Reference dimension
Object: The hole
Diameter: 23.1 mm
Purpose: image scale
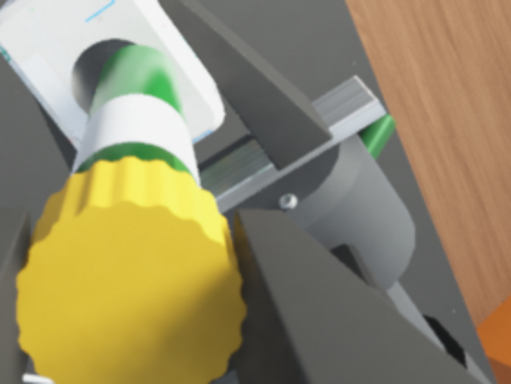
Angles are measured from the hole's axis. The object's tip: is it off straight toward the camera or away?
Away, by 6°.
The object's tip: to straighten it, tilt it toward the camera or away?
Toward, by 6°.
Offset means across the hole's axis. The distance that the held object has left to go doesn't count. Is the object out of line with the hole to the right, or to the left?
right
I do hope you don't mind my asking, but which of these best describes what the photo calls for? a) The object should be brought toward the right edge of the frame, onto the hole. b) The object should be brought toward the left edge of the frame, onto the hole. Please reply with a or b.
b
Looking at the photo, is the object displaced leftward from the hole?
No
